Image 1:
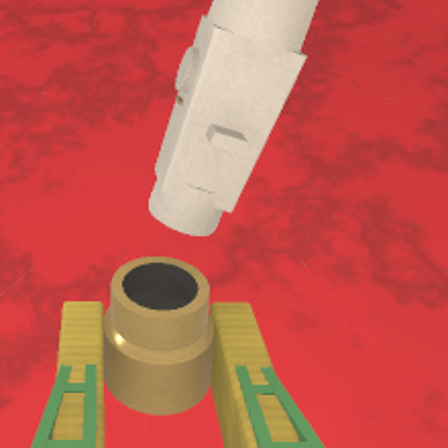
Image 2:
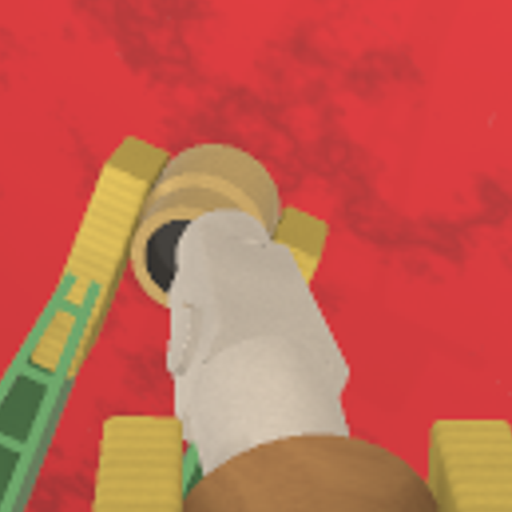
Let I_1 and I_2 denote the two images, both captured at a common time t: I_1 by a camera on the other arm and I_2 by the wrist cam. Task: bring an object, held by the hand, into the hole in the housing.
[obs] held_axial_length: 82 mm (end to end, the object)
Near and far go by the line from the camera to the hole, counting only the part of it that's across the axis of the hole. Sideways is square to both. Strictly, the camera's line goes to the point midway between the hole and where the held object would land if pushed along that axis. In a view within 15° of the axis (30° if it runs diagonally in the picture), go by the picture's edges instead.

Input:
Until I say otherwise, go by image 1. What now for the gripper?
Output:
Swing the object's tail end 17° to the left and 9° toward the viewer, pivoting on its tip. Shift the object 3 mm to the left and 10 mm toward the viewer. Then guide it straight in.
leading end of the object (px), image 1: (180, 218)
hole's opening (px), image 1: (160, 285)
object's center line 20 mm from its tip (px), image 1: (215, 129)
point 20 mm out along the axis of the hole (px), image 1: (163, 197)
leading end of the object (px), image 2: (223, 250)
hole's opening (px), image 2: (188, 261)
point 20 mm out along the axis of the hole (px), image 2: (157, 324)
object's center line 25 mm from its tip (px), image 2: (246, 338)
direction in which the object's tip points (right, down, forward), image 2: [-0.11, -0.32, 0.94]
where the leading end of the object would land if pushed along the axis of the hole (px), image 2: (236, 223)
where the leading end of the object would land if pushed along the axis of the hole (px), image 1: (178, 256)
